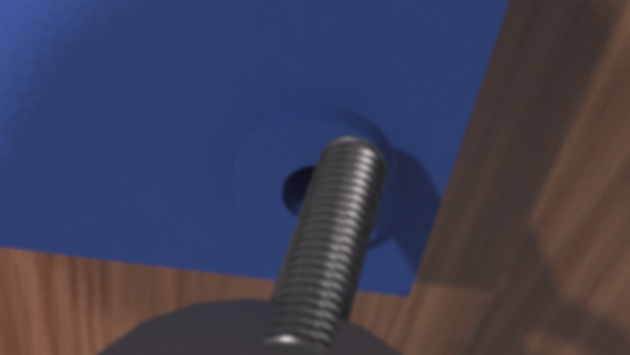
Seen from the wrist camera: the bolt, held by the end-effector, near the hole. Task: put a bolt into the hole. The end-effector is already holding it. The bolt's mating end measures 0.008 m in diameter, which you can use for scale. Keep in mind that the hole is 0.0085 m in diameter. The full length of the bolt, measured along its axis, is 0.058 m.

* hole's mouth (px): (315, 194)
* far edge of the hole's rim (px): (316, 222)
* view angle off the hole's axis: 37.7°
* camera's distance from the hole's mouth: 10.2 cm
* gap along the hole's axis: 4 mm
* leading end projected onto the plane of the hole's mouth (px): (353, 143)
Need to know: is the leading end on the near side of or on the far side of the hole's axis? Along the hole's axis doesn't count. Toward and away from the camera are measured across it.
near side
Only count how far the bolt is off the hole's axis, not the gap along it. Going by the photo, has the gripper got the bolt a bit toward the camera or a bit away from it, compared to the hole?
A bit toward the camera, 7 mm.
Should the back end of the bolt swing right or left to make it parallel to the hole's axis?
right
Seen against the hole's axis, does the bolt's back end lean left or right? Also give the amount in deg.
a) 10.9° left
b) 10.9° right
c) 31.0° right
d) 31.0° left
a
